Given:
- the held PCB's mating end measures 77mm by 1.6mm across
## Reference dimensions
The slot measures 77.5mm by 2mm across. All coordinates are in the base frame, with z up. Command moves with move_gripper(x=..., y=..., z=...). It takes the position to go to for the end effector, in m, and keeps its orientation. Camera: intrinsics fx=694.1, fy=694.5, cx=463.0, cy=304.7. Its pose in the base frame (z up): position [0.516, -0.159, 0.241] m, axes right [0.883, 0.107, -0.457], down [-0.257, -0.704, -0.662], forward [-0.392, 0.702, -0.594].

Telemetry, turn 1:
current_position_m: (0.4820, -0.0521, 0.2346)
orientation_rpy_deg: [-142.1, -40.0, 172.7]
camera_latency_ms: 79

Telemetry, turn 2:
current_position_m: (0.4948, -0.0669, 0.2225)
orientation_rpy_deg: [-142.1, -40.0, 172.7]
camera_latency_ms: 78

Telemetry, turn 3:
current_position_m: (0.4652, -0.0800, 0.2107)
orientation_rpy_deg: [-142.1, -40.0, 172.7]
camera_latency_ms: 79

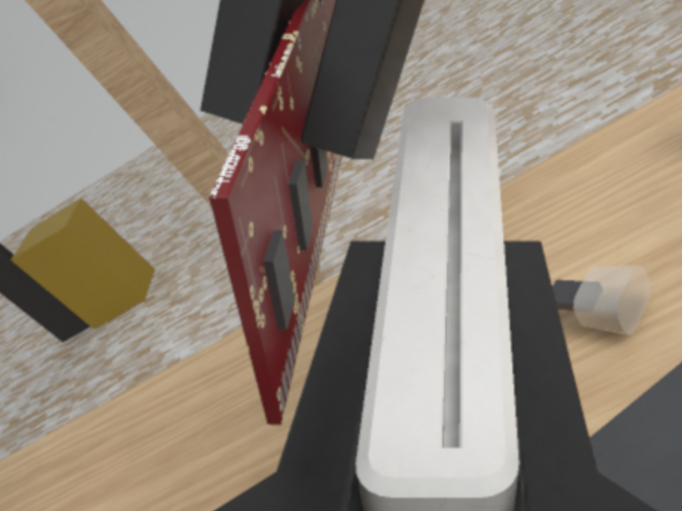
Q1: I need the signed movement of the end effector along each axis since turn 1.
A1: (-0.0168, -0.0279, -0.0239)

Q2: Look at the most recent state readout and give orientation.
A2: [-142.1, -40.0, 172.7]
